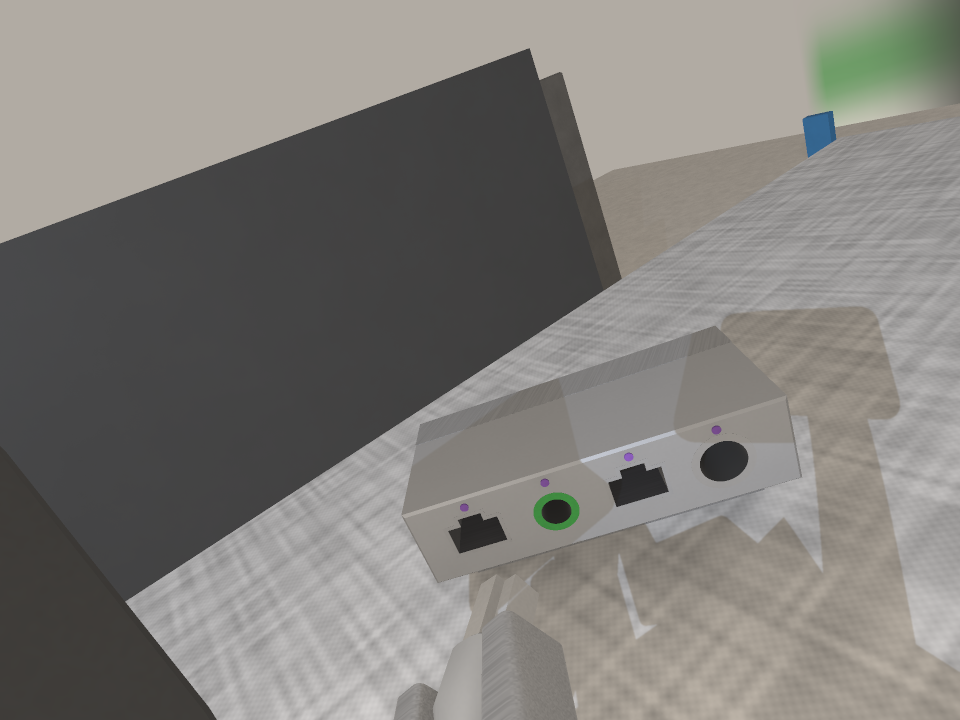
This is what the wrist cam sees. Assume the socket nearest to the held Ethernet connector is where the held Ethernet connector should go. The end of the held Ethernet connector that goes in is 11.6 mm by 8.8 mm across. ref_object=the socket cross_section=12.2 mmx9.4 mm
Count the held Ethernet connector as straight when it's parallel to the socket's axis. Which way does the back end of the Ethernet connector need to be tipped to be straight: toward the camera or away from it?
The back end needs to be tipped toward the camera.
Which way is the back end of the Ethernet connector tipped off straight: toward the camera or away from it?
The back end is tipped away from the camera.
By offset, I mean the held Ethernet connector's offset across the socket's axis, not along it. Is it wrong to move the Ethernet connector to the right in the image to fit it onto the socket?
Yes
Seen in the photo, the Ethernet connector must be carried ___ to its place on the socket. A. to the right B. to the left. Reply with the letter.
B
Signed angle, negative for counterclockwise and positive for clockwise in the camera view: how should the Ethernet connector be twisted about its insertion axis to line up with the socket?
28°
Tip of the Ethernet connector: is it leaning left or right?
Right.
